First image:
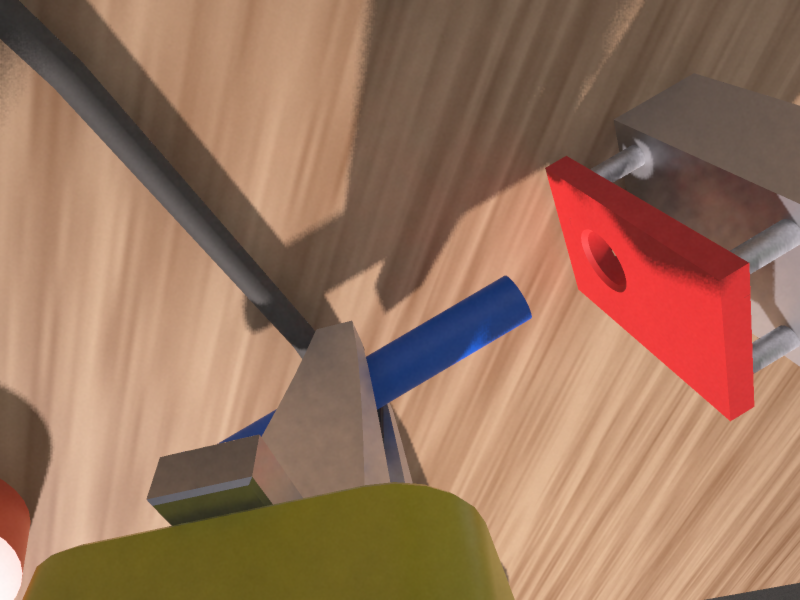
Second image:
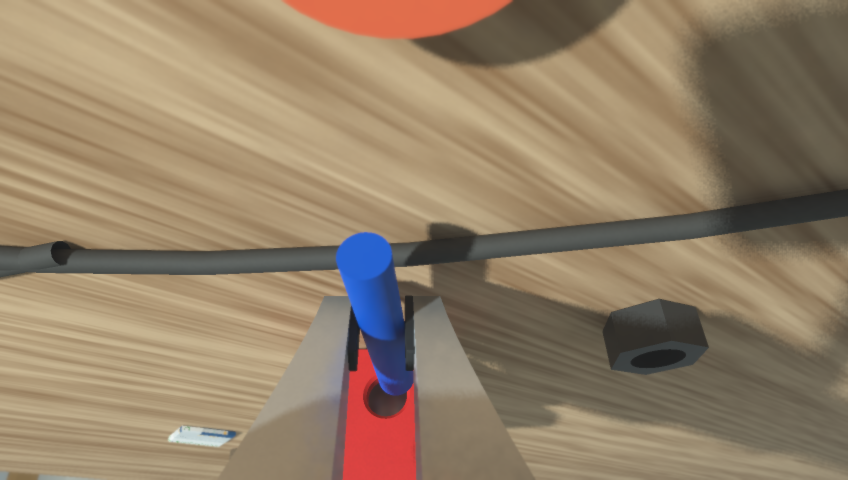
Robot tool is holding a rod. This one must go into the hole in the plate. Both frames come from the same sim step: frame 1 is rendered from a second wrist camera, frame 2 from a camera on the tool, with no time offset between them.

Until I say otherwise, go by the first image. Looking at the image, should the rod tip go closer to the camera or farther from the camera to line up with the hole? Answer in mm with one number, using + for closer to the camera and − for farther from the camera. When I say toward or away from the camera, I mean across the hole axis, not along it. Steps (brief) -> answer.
The first image: leading end at (517, 297), hole at (603, 261)
The second image: leading end at (396, 377), hole at (386, 394)
Let g be the gap along the axis, d the offset away from the first image's camera, and s the offset downward in the first image
s ≈ -2.6 mm
In the first image it looks 18.0 mm out along the axis: 0.94 g + 0.35 d = 18.0
In the second image it looks 3.5 mm out along the axis: 0.31 g + 0.86 d - 0.4 s = 3.5
Solving: g = 20.9 mm, d = -4.7 mm
=> -4.7

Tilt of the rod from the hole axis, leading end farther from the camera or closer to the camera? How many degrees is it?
0 deg

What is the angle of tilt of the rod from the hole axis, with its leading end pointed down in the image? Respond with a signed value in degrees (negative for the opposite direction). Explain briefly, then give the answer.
Leading end at (517, 297)
30 mm back along its center line: (391, 371)
If it were straight, that would be at (391, 371)
The difference has a component of 0.0 px down in the image
At about 4.93 px/mm, that's 0.0 / 4.93 = 0.0 mm
Its tail end leans asin(0.0 / 30) = 0° that way
=> 0
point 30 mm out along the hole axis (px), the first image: (483, 331)
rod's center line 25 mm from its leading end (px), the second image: (387, 345)
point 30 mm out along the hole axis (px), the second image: (375, 362)
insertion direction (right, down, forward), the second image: [0.05, 0.54, 0.84]
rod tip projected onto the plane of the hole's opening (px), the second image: (402, 399)
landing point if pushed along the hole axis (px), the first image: (603, 246)

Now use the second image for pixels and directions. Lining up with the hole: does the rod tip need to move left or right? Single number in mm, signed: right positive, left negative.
-4.4
